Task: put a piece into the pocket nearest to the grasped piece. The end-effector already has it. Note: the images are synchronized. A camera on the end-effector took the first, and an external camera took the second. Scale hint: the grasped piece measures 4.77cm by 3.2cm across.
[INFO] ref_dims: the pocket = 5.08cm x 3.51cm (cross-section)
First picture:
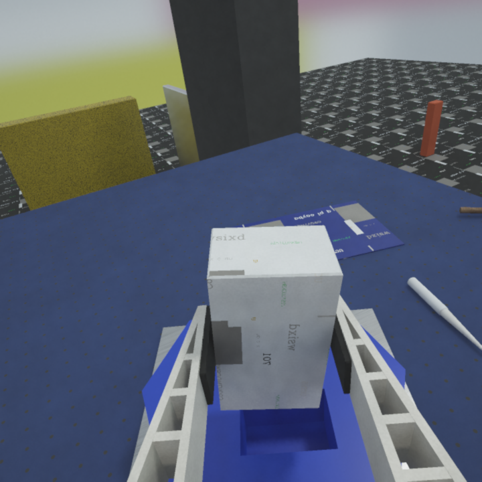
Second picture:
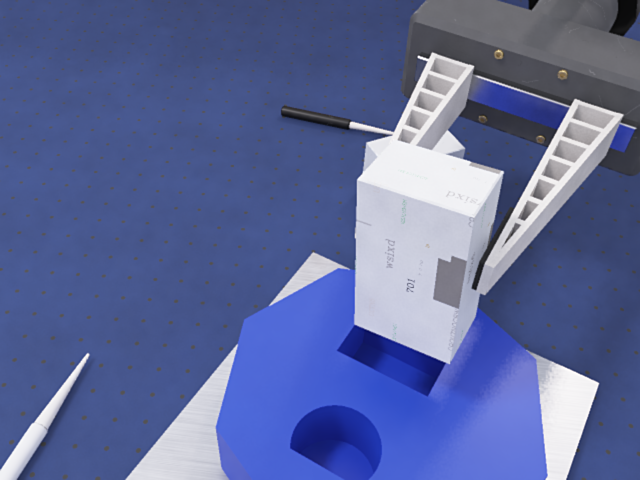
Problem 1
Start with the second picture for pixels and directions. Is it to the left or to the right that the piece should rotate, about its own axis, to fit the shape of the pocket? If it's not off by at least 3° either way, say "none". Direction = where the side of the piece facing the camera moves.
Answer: none
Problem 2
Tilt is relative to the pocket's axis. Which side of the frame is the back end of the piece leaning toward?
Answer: Left
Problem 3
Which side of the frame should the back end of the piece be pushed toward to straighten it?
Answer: Right
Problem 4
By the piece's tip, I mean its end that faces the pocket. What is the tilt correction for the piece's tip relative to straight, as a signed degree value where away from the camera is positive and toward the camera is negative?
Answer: +4°
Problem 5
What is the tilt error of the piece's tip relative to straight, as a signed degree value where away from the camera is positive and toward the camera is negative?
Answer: -4°
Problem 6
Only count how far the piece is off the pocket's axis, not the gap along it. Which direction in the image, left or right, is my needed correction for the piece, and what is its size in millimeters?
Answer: Left, 6 mm
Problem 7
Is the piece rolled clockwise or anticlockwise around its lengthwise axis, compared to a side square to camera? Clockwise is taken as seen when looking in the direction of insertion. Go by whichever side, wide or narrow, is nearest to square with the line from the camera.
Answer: Clockwise
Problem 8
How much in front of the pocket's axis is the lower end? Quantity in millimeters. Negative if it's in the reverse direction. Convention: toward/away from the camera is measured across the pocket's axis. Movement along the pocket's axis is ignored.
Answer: 5
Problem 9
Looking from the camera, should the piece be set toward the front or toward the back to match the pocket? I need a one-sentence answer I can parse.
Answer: It should be set toward the back.
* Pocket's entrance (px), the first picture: [285, 419]
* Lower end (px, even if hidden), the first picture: [267, 380]
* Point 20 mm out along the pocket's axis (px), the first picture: [283, 398]
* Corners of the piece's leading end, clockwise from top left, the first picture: [223, 357], [306, 355], [317, 407], [222, 409]
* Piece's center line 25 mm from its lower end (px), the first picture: [268, 349]
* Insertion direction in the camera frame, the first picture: [0.12, 0.83, 0.54]
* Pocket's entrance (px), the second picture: [396, 348]
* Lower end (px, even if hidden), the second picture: [415, 321]
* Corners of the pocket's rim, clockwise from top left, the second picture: [368, 304], [455, 345], [427, 396], [336, 350]
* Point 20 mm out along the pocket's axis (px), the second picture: [401, 324]
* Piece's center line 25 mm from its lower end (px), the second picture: [419, 284]
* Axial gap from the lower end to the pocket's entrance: 32 mm
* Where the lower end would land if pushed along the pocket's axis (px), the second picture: [406, 359]
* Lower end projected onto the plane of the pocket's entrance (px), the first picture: [271, 415]
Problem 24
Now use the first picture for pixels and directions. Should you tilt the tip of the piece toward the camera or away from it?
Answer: toward
